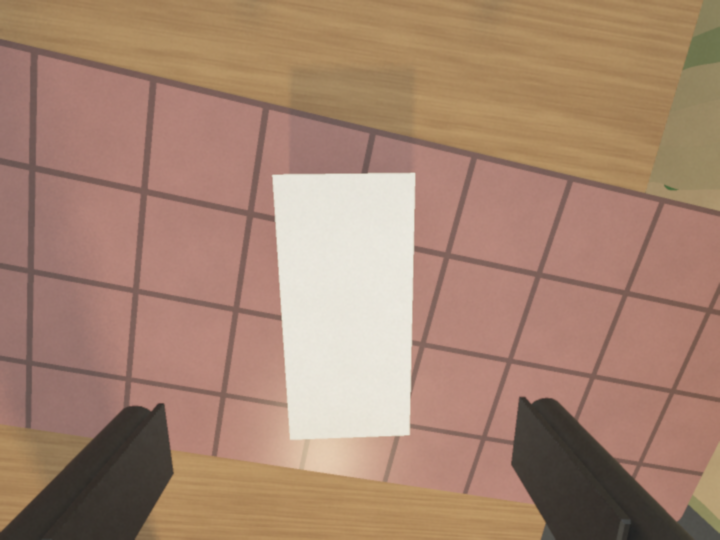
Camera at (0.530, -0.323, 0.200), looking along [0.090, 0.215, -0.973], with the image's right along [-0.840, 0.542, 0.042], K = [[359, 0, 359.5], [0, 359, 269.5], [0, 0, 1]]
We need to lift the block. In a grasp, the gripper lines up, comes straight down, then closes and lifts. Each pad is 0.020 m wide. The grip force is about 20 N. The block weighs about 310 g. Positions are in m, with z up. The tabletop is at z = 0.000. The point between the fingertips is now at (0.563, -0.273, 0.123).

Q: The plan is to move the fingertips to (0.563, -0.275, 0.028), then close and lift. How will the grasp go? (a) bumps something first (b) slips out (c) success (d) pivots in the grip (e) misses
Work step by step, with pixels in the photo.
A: Open fingertips: (258, 304) and (427, 303)
Their height above the table: 0.028 m
Way in: clear.
The fingers overlap it by 0.018 m from their tips.
Width at the pads: 0.059 m
Once gripped, the pads press on it head-on.
Weight: about 310 g
Center of mass: (347, 301), 0.001 m horizontally from the middle of where it's gripped
The pads can hold that.
Answer: c

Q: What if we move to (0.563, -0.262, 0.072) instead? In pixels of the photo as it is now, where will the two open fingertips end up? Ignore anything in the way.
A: (252, 368) and (467, 365)

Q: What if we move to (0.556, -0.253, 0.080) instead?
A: (276, 387) and (501, 383)

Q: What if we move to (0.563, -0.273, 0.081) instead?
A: (226, 357) and (461, 353)

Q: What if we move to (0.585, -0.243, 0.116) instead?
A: (190, 533) and (483, 523)

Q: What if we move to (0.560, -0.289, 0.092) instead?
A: (189, 329) and (455, 326)

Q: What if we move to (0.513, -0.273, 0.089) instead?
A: (343, 288) and (598, 287)

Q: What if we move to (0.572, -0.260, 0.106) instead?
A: (200, 443) and (480, 436)
